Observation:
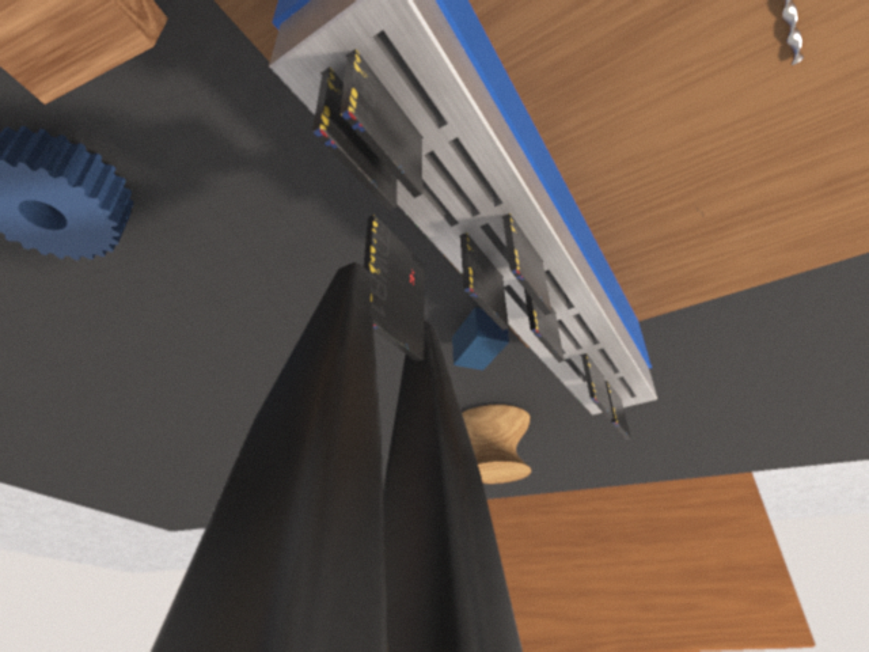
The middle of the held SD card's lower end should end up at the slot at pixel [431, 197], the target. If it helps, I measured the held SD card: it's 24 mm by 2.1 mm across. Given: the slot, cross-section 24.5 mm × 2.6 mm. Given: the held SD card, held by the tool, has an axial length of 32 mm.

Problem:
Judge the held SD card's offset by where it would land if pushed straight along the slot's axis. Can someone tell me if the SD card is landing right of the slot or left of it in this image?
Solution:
It's landing left of it.
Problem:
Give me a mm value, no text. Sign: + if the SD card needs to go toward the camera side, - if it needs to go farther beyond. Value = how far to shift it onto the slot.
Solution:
12.1
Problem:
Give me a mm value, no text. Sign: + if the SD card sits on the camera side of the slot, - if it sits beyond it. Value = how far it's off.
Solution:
-12.1
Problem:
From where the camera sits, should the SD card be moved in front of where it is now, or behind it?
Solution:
in front
